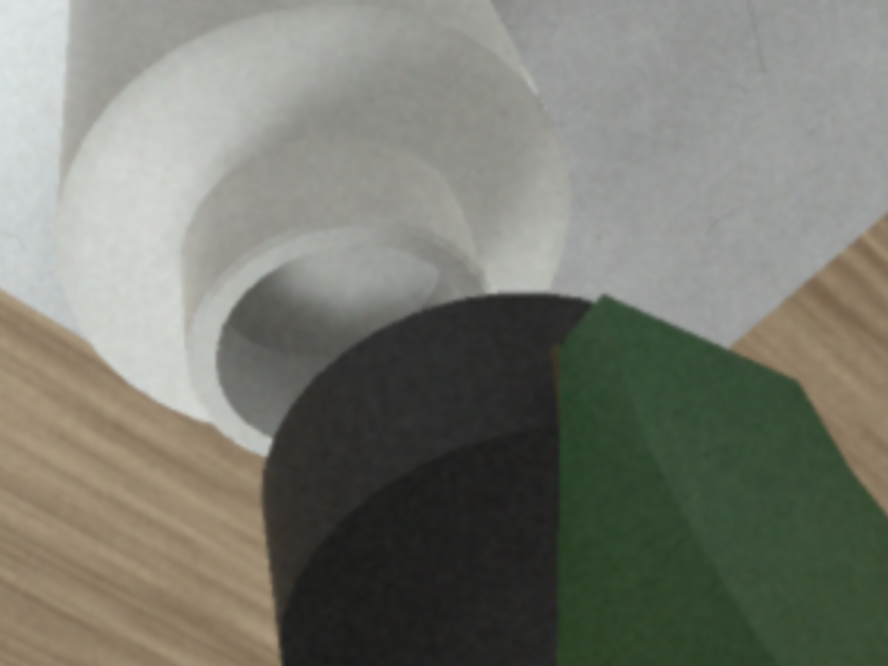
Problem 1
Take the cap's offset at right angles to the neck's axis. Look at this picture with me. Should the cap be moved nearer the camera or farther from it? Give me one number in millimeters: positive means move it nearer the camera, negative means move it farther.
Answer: -5.4 mm
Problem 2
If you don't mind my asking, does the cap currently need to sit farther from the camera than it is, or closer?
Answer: farther
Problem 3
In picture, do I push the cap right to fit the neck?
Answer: No
